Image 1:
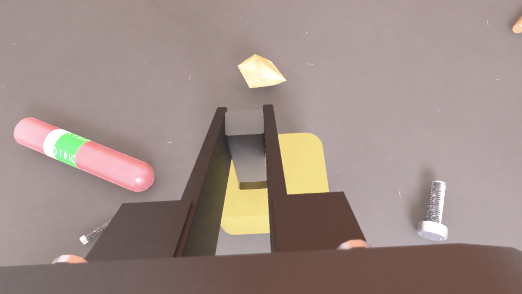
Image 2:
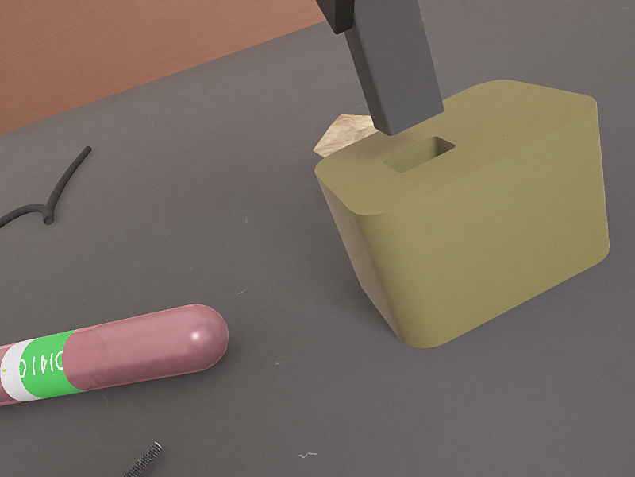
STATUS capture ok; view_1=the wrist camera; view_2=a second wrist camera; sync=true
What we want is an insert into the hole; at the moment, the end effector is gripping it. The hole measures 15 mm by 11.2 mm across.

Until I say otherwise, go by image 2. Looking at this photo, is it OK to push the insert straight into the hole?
Yes. It's lined up and straight, so guide it straight in.
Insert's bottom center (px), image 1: (251, 172)
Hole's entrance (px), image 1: (252, 178)
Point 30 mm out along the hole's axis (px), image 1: (248, 153)
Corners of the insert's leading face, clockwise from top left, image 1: (237, 163), (265, 161), (266, 181), (237, 182)
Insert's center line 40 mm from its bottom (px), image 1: (245, 131)
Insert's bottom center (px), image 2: (408, 119)
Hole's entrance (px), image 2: (418, 153)
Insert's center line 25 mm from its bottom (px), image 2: (377, 7)
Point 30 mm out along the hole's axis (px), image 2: (382, 27)
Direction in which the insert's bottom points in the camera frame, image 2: [0.35, 0.81, 0.48]
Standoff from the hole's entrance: 9.0 mm
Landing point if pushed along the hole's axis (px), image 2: (418, 153)
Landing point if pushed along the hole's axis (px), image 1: (252, 178)
